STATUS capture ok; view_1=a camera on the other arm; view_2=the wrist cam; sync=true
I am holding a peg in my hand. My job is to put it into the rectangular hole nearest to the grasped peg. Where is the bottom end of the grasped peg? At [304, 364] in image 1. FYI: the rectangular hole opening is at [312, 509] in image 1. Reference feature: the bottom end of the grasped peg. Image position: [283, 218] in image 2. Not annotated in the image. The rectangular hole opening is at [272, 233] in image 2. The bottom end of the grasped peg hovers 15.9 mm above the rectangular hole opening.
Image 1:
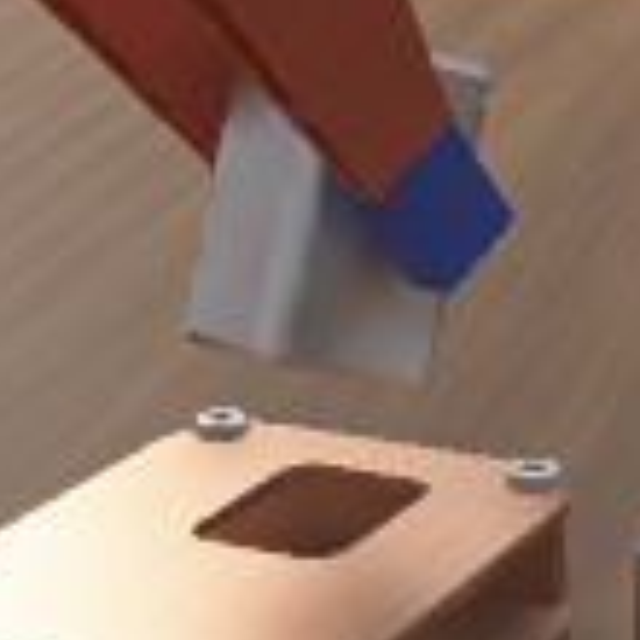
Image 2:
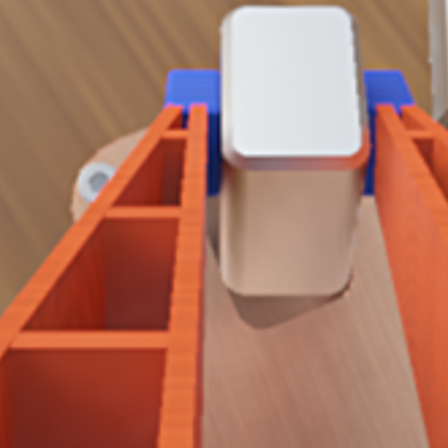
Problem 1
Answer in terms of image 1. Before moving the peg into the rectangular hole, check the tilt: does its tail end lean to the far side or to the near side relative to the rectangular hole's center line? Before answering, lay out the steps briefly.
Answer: If it were straight, the peg would be seen about 71° from end-on
It's seen about 86° from end-on
Its tail end leans 86 - 71 = 15° to the far side, so its lower end points to the near side
Answer: Far side

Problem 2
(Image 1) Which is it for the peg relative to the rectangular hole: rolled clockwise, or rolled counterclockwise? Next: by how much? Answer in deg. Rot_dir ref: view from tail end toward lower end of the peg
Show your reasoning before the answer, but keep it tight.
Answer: Across its lower end, its midline runs from [225, 352] to [379, 375]
Matched to the rectangular hole, that would run from [255, 360] to [351, 368]
So it's rolled about 22° clockwise
Answer: Clockwise, 22°

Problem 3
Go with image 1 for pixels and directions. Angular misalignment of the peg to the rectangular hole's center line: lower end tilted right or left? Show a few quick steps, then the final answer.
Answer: Lower end at [304, 364]
10 mm back along its center line: [324, 268]
If it were straight, that would be at [300, 270]
The difference has a component of 24.4 px right
At about 9.93 px/mm, that's 24.4 / 9.93 = 2.5 mm
Its tail end leans asin(2.5 / 10) = 14° that way, so its lower end points left
Answer: Left
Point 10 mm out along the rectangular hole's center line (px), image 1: [308, 418]
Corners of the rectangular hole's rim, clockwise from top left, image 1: [175, 536], [296, 459], [443, 483], [329, 564]
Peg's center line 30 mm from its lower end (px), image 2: [292, 94]
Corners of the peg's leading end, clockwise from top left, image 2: [230, 152], [331, 152], [340, 289], [231, 289]
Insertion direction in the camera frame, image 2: [-0.05, 0.37, 0.93]
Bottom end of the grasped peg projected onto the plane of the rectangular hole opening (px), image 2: [272, 234]
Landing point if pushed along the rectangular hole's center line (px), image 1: [311, 509]
